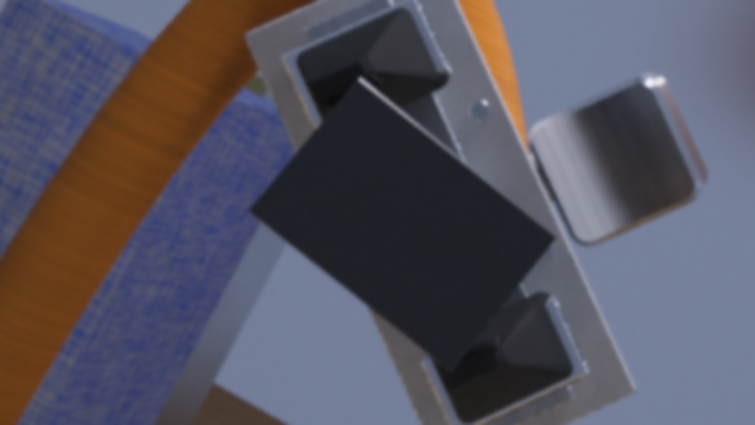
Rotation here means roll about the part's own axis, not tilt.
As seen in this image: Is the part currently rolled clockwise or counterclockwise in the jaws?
Counterclockwise
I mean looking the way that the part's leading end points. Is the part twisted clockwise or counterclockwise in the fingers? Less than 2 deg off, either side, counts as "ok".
Clockwise
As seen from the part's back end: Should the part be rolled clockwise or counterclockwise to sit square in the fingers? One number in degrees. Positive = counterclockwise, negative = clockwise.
27
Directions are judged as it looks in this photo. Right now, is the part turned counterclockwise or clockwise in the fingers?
Counterclockwise
